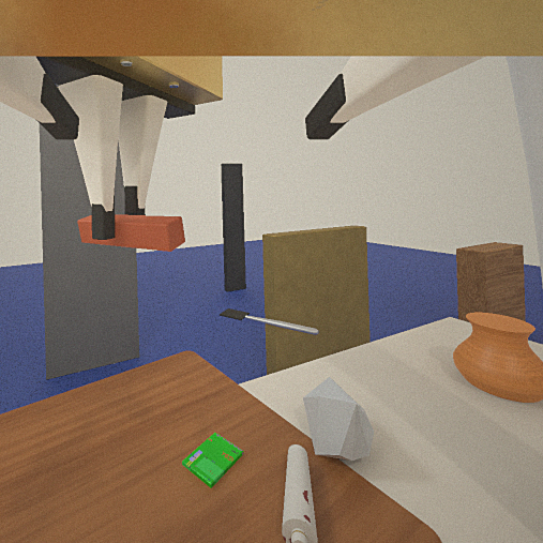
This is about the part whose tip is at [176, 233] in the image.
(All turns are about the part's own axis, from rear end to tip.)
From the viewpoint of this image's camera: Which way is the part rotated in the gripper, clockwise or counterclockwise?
counterclockwise

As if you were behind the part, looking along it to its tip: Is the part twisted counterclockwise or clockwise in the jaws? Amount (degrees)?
12° clockwise

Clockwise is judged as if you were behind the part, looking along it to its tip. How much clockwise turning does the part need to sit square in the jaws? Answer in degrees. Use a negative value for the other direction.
-12

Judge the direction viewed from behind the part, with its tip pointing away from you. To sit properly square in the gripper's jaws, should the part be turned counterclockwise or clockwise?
counterclockwise
